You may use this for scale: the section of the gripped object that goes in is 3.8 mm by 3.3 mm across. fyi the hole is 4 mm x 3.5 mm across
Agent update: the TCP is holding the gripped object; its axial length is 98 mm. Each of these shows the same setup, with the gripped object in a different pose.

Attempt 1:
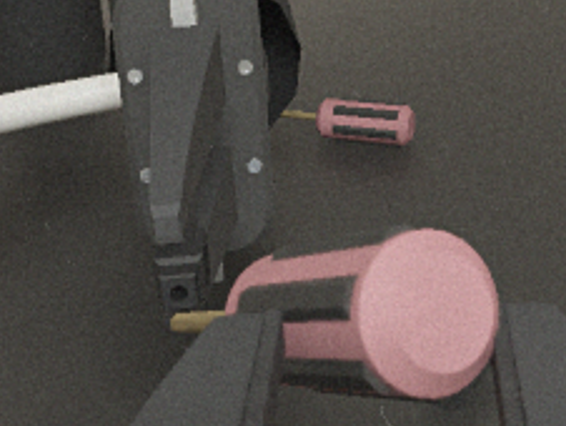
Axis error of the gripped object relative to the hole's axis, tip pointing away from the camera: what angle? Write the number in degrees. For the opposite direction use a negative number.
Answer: 29
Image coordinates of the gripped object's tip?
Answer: (178, 322)
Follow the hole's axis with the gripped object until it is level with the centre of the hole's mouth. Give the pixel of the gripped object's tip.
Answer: (181, 301)

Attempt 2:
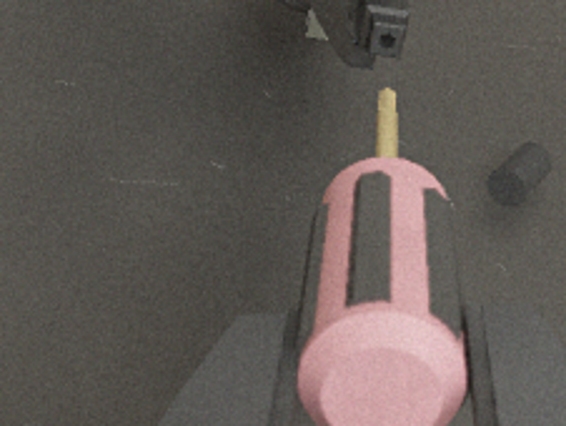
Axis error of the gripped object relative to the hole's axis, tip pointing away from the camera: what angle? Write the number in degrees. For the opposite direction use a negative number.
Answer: 5
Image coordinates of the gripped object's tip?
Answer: (387, 96)
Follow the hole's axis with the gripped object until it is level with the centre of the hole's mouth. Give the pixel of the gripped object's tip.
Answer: (376, 47)

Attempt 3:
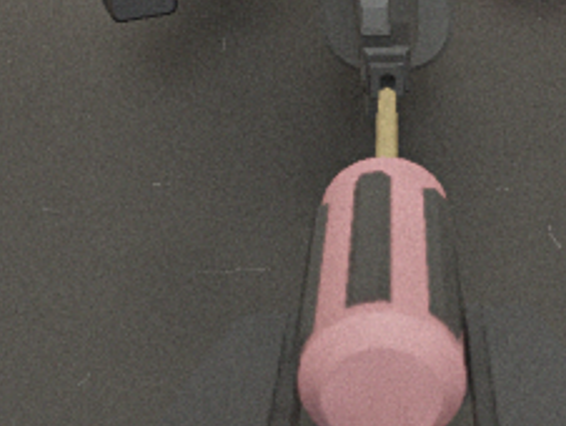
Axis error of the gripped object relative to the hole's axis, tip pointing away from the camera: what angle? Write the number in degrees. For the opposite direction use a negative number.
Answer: 0
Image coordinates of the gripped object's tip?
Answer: (387, 96)
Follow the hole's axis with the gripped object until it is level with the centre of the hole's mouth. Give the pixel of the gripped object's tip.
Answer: (387, 81)

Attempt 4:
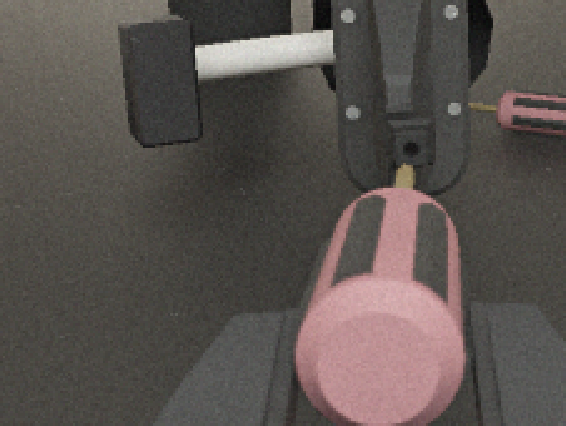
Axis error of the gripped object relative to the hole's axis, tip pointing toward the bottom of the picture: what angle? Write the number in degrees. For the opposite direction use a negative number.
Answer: 0
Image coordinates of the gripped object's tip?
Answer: (406, 172)
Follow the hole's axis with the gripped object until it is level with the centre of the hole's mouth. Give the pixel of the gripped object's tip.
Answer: (406, 159)

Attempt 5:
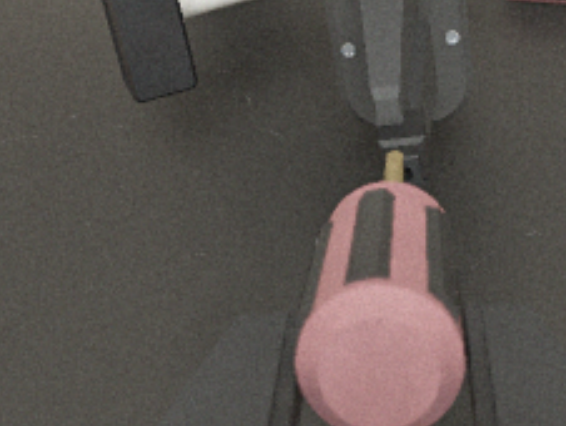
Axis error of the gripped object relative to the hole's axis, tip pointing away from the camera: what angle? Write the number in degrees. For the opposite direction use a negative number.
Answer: 10
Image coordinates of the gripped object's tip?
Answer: (395, 158)
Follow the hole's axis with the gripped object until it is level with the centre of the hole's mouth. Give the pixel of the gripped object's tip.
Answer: (395, 154)

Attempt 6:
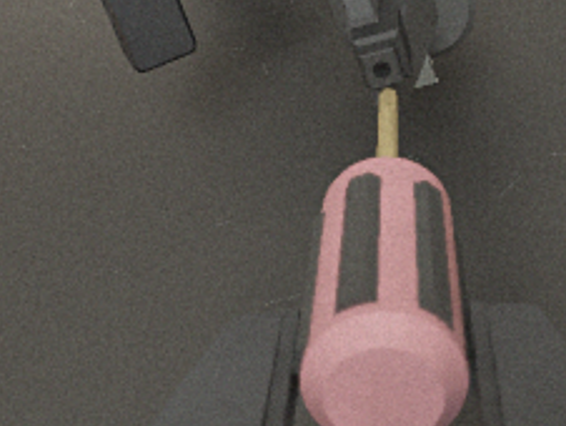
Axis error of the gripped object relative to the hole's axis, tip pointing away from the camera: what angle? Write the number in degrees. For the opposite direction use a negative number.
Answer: 0
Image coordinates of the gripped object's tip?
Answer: (388, 96)
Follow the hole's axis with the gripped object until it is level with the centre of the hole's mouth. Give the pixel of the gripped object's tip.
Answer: (388, 95)

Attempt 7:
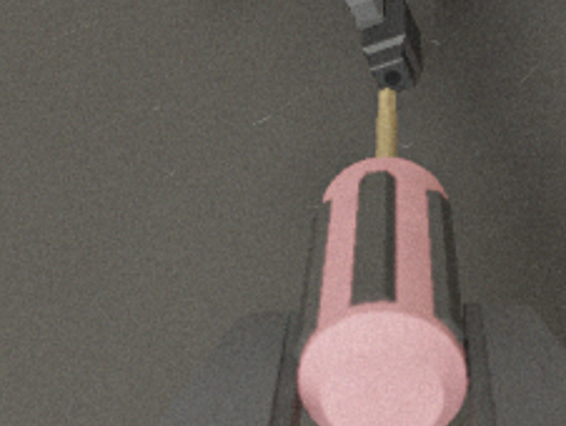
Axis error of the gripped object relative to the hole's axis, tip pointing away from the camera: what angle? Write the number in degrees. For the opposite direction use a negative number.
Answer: 14
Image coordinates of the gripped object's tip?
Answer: (387, 96)
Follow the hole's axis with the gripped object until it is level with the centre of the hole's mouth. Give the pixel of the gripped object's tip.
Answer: (386, 66)

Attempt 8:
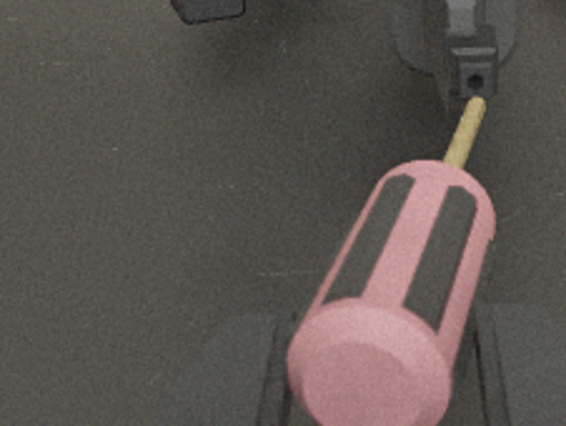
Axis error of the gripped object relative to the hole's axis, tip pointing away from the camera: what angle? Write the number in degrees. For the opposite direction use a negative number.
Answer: 2
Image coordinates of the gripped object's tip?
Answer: (477, 104)
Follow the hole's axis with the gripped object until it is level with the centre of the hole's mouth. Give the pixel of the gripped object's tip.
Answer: (475, 87)
